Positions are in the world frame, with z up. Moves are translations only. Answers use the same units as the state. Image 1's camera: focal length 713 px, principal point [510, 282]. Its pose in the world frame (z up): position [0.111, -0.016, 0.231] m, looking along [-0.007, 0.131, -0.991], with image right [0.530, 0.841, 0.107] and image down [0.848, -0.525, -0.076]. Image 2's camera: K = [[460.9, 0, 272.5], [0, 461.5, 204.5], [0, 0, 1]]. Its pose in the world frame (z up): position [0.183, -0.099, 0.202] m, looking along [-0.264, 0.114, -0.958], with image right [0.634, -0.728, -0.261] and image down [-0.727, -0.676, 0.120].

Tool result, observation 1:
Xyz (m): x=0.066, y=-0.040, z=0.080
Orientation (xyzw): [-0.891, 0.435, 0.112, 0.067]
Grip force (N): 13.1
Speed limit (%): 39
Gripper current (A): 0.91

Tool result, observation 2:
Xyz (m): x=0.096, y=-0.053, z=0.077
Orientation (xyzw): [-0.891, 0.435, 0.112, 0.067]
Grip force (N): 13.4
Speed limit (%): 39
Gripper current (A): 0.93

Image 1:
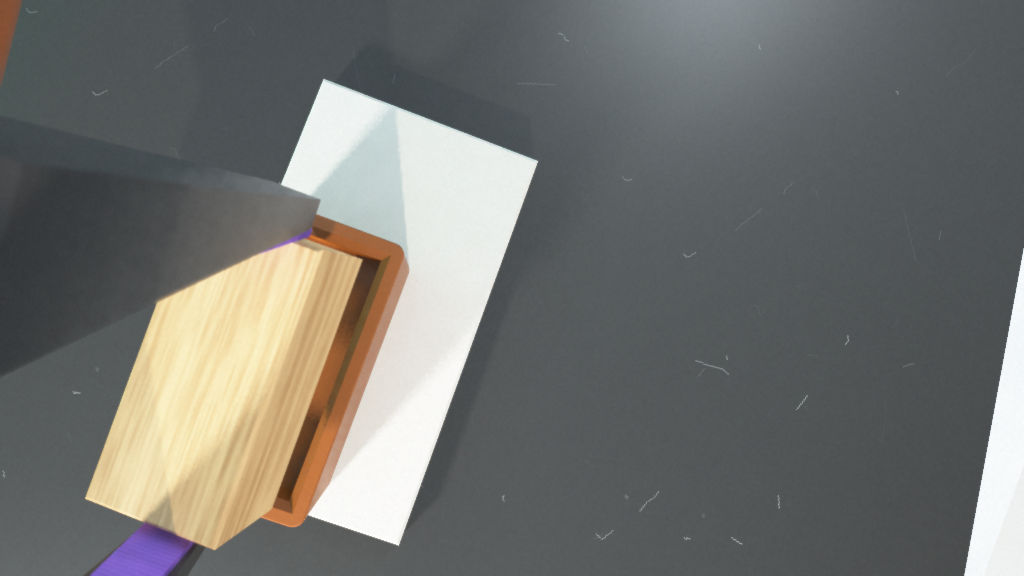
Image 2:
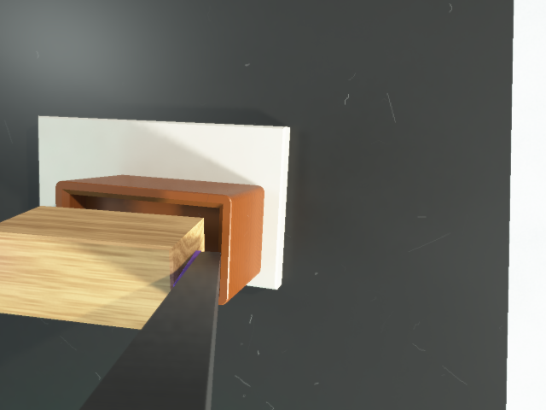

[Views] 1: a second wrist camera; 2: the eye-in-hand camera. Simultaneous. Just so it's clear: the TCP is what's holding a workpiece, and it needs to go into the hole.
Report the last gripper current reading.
0.93 A
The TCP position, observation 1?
x=0.066, y=-0.040, z=0.080
